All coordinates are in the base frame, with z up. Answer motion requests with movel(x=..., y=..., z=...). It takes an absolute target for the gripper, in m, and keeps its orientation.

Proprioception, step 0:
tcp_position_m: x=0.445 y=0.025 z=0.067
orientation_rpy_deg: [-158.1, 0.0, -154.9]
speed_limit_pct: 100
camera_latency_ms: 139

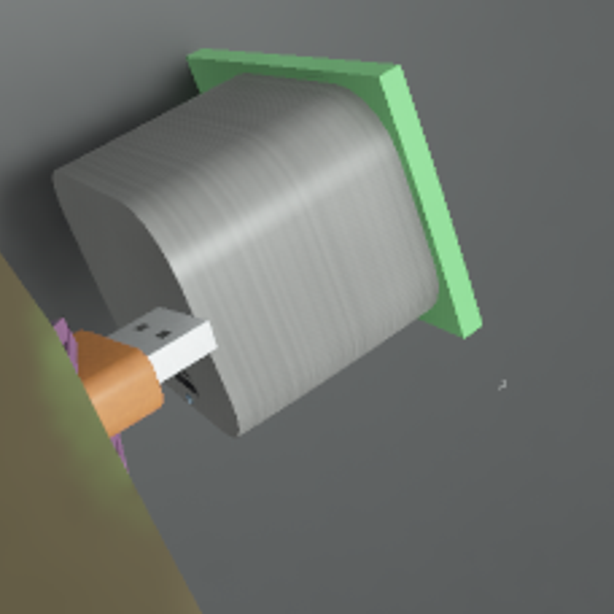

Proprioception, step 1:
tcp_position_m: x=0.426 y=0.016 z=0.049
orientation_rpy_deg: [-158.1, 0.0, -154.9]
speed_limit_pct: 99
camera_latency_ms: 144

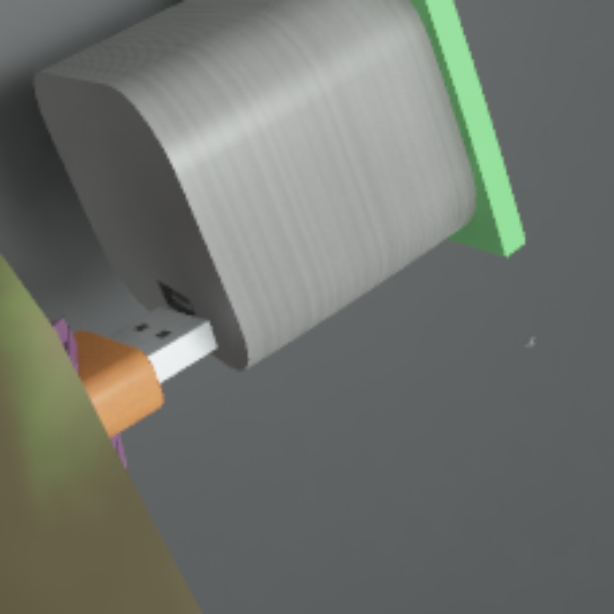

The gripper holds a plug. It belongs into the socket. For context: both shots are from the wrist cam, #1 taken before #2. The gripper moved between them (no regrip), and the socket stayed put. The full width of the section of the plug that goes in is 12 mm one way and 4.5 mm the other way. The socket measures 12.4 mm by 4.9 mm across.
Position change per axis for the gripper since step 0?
x=-0.019 y=-0.009 z=-0.018
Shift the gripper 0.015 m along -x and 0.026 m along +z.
movel(x=0.411, y=0.016, z=0.075)
